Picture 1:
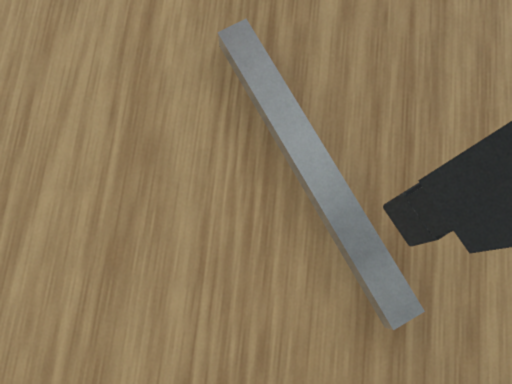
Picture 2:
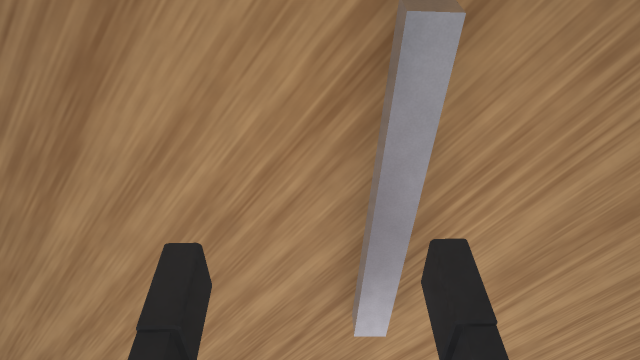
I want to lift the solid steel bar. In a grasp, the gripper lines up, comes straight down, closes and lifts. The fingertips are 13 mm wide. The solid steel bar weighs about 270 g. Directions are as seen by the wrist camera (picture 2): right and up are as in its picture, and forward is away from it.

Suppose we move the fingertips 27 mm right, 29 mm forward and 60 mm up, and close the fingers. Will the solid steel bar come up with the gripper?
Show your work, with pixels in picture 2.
Open fingertips: [323, 46] and [491, 45]
Their height above the table: 6 mm
Way in: clear.
The fingers overlap it by 7 mm from their tips.
Width at the pads: 15 mm
Once gripped, the pads press on it head-on.
Weight: about 270 g
Center of mass: [390, 211], 69 mm horizontally from the middle of where it's gripped
The pads can hold that.
Answer: Yes
